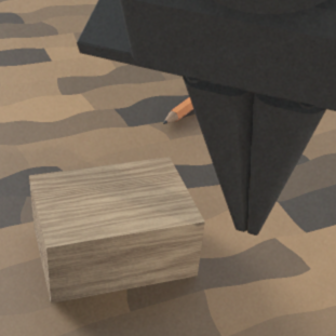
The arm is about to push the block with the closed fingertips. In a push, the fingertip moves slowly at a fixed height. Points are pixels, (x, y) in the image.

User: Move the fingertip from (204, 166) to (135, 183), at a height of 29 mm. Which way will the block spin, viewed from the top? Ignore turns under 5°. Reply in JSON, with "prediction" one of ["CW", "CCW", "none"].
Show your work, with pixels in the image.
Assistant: In the image, it goes mostly left.
The center of mass is at (113, 225). Projected to the push's height, it's at (113, 213).
The push's line passes above the center of mass.
Pushing left, above the center of mass, turns it counterclockwise.
Answer: {"prediction": "CCW"}
